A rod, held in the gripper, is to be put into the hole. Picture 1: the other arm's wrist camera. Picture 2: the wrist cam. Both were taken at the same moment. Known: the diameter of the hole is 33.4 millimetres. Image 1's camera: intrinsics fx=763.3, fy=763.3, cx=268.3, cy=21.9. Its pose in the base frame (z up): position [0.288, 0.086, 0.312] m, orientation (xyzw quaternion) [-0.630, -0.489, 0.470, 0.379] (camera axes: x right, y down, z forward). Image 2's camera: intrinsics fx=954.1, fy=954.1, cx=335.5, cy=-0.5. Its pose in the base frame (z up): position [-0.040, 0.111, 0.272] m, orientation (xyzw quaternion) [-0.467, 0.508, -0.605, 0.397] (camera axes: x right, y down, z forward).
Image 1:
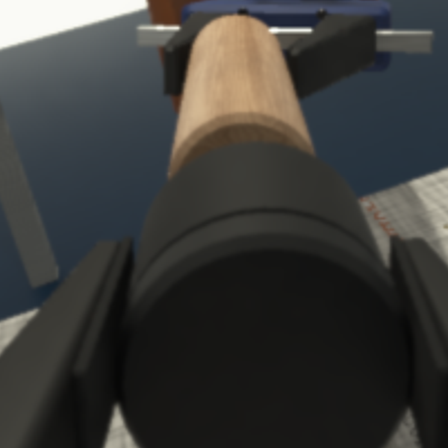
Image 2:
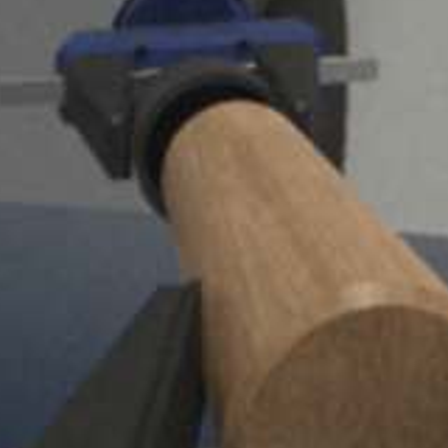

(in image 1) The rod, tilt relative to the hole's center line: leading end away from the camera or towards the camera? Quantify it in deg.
0°
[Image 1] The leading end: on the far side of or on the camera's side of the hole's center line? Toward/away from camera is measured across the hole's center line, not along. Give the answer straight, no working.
camera's side
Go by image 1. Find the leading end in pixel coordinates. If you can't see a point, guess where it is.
(244, 188)
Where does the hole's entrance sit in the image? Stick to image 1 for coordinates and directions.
(255, 250)
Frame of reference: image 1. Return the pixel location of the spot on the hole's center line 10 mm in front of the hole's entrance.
(253, 223)
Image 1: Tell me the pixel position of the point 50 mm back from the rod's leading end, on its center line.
(239, 110)
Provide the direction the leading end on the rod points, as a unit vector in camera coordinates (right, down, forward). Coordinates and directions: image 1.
[0.06, 0.19, -0.98]
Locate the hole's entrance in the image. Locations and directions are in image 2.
(218, 155)
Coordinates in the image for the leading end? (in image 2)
(236, 173)
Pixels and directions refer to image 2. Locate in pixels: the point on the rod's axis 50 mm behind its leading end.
(278, 252)
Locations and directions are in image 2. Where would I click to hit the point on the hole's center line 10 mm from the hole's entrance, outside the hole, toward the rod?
(224, 165)
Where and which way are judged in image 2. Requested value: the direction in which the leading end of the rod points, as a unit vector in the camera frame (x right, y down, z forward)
[-0.23, -0.07, 0.97]
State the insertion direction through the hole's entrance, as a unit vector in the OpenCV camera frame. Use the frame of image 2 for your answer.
[-0.24, -0.07, 0.97]
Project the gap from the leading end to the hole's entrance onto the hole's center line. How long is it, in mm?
22.2 mm
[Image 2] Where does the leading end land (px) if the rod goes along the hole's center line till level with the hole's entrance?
(223, 149)
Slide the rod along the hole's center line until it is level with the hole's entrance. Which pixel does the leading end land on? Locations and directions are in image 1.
(249, 243)
